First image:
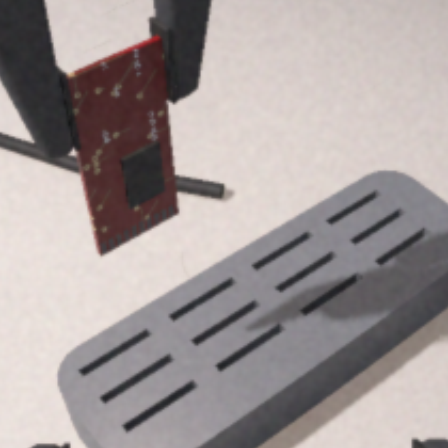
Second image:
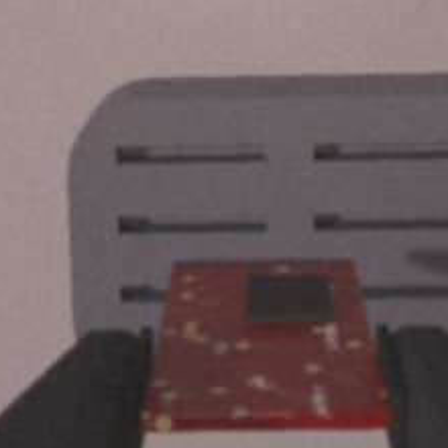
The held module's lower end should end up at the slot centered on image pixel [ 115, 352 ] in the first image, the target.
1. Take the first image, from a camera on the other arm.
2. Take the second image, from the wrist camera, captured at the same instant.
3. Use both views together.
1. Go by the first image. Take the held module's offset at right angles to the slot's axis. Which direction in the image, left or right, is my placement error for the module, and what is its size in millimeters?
Right, 12 mm
